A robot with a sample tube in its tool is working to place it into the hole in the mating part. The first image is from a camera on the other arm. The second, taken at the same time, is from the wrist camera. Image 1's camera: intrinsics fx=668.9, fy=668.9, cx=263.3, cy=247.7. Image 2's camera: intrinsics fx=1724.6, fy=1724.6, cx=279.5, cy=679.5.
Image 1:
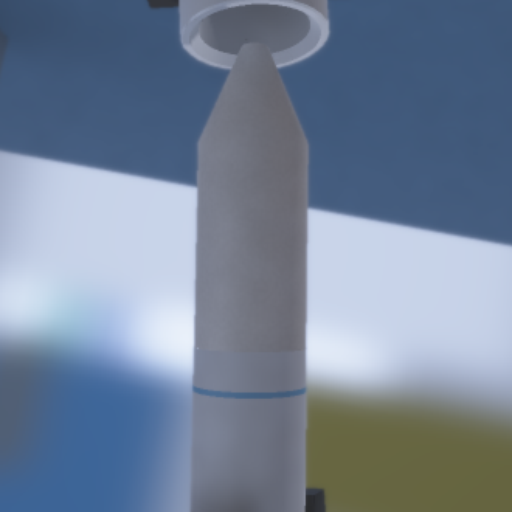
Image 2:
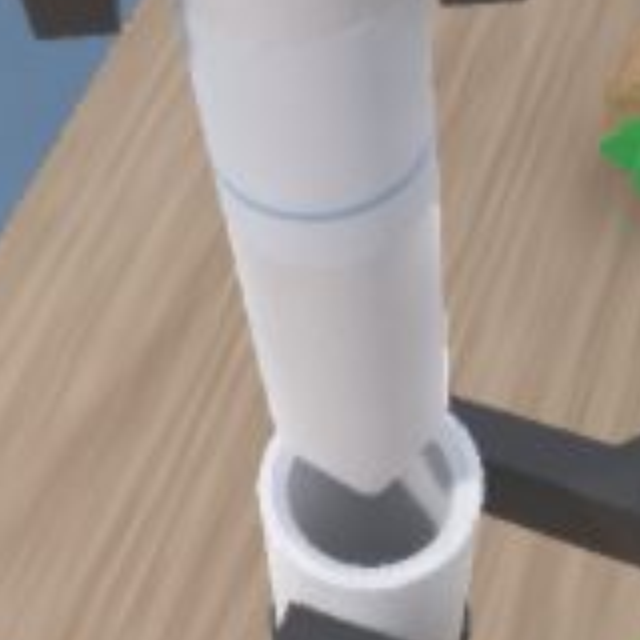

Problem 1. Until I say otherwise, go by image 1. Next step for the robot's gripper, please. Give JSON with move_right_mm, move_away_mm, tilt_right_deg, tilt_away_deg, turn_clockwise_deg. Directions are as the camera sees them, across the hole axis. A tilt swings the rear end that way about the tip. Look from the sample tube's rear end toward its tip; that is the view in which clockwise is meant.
{"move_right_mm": 0.2, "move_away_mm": 0.0, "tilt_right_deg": 4, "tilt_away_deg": -6, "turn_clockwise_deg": 0}
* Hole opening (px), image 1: [255, 39]
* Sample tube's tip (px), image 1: [254, 47]
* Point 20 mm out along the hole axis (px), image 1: [260, 132]
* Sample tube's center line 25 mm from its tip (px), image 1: [252, 168]
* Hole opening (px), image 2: [370, 483]
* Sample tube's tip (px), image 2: [370, 476]
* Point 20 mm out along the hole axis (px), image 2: [370, 417]
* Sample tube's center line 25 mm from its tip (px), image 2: [355, 372]
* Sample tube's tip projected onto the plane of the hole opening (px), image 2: [370, 481]
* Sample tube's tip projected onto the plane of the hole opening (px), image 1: [254, 39]
